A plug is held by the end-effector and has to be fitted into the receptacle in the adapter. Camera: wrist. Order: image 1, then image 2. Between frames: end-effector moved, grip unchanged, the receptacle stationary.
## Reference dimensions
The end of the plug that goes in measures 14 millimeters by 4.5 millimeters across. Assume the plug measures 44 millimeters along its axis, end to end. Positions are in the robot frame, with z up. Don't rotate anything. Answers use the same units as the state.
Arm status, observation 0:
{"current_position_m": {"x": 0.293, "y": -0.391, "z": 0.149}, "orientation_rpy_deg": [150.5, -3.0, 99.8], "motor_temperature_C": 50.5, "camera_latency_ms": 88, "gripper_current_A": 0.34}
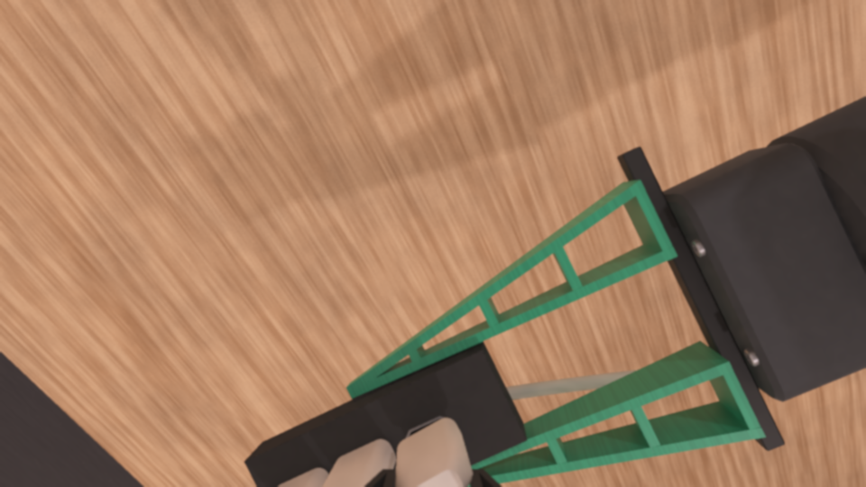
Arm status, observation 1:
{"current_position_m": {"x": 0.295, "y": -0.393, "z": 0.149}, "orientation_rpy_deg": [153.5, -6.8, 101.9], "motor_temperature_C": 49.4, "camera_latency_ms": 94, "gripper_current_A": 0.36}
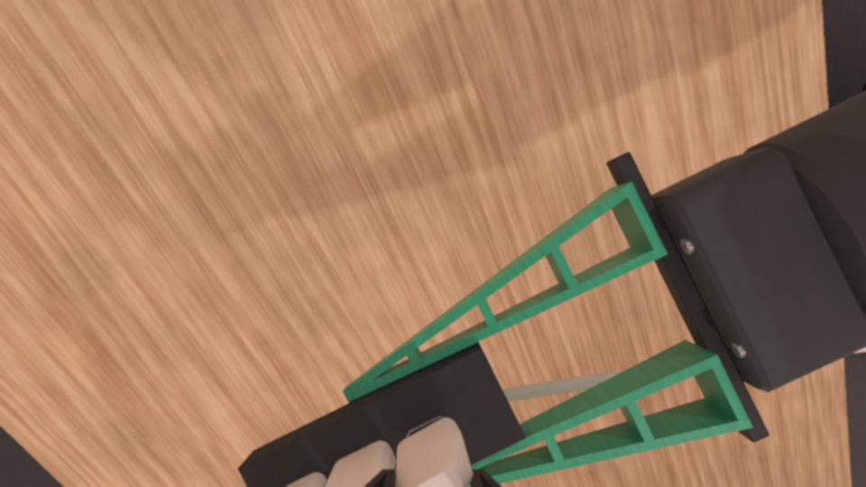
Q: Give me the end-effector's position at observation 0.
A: {"x": 0.293, "y": -0.391, "z": 0.149}
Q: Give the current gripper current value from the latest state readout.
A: 0.36 A
